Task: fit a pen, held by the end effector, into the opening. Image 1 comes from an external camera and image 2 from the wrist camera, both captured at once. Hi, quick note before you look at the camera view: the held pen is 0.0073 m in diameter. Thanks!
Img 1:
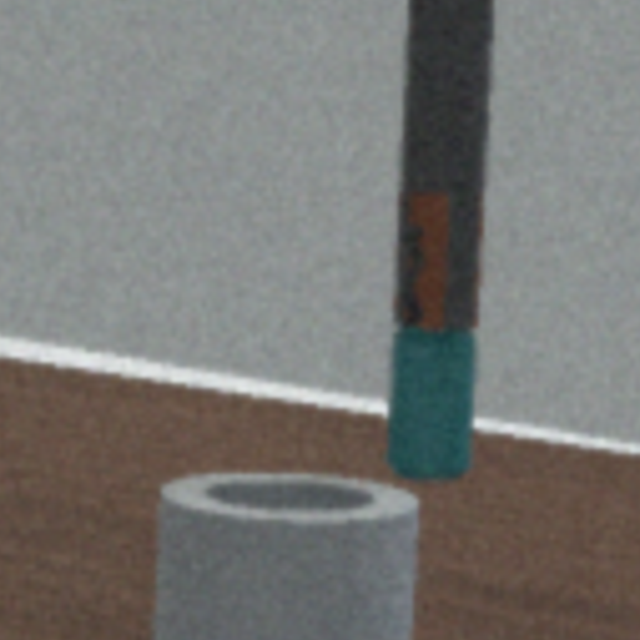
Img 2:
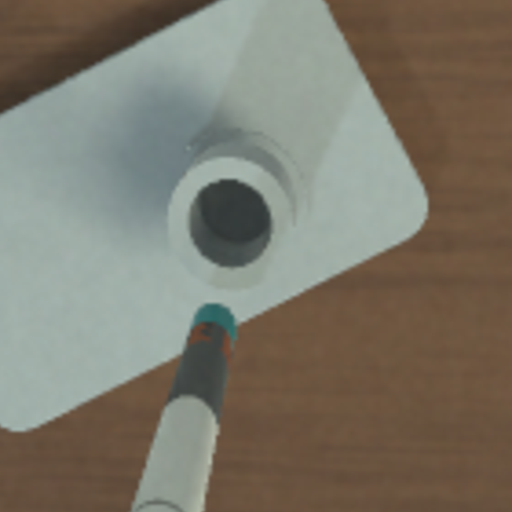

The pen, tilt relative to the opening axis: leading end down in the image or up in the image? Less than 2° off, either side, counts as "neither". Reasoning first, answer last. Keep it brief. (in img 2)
Leading end at x=215, y=324
50 mm back along its center line: x=189, y=423
If it were straight, that would be at x=185, y=422
The difference has a component of 0.7 px down in the image
At about 8.35 px/mm, that's 0.7 / 8.35 = 0.1 mm
Its back end leans asin(0.1 / 50) = 0° that way
Answer: neither

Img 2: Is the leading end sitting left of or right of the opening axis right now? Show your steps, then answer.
Leading end at x=215, y=324, opening at x=229, y=223
Gap along the axis ≈ 0.2 mm
Pushed straight in, it lands at x=215, y=324
Its miss has a component of 16.7 px left
Scale that way ≈ 6.01 px/mm
Offset = 16.7 / 6.01 = 2.8 mm
Answer: Left

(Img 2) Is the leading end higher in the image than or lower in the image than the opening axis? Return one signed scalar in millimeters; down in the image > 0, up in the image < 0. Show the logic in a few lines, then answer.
Leading end at x=215, y=324, opening at x=229, y=223
Gap along the axis ≈ 0.2 mm
Pushed straight in, it lands at x=215, y=324
Its miss has a component of 101.8 px down in the image
Scale that way ≈ 6.36 px/mm
Offset = 101.8 / 6.36 = 16.0 mm
Answer: 16.0

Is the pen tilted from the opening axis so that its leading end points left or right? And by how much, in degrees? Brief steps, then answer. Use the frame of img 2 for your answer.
Leading end at x=215, y=324
50 mm back along its center line: x=189, y=423
If it were straight, that would be at x=185, y=422
The difference has a component of 3.8 px right
At about 7.7 px/mm, that's 3.8 / 7.7 = 0.5 mm
Its back end leans asin(0.5 / 50) = 1° that way, so its leading end points left
Answer: Left, 1°

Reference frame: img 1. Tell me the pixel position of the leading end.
x=427, y=476

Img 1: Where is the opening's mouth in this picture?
x=290, y=495

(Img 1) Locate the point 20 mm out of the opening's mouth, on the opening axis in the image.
x=302, y=253

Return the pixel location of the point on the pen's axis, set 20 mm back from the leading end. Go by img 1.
x=439, y=245

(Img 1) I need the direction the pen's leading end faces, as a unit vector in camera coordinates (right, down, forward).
[-0.05, 0.99, 0.11]

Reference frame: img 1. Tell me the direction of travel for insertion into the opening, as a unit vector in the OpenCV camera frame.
[-0.06, 0.99, 0.12]

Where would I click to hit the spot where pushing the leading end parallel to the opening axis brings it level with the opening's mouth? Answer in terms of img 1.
x=427, y=478

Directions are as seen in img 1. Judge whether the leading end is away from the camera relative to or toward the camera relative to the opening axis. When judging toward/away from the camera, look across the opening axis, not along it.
Away

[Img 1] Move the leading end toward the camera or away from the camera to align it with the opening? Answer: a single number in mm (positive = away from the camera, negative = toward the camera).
-11.5
